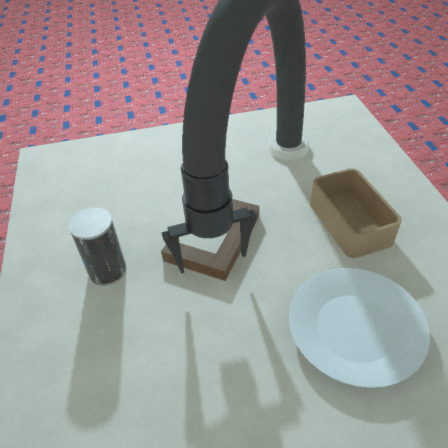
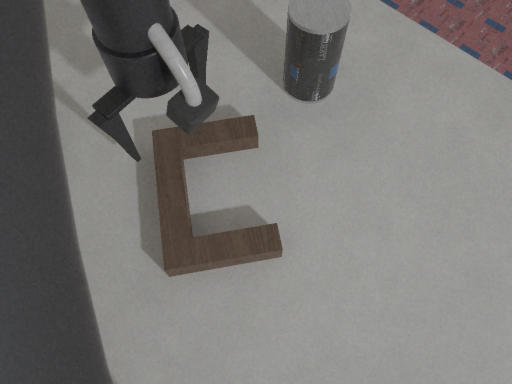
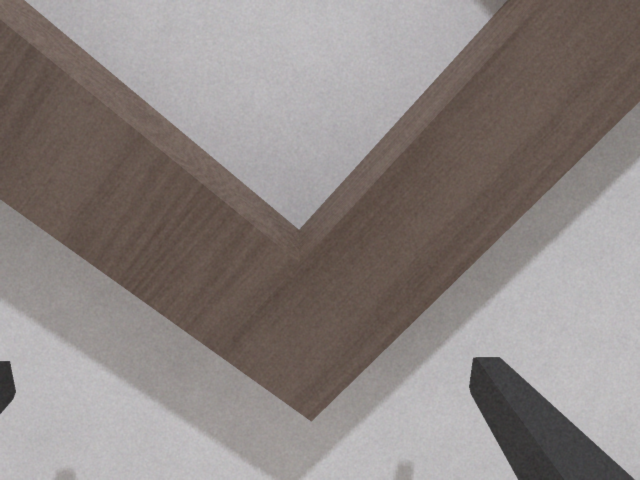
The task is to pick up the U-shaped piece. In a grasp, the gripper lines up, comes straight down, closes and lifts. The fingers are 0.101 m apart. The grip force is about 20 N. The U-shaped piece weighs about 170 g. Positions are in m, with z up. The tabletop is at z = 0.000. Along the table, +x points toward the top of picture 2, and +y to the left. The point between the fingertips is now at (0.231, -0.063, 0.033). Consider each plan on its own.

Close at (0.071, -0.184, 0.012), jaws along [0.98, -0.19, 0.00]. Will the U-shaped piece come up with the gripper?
No

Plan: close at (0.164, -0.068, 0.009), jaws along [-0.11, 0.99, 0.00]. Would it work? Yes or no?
Yes

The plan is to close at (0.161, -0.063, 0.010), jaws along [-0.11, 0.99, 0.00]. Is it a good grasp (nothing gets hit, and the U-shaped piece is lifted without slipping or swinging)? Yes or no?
Yes
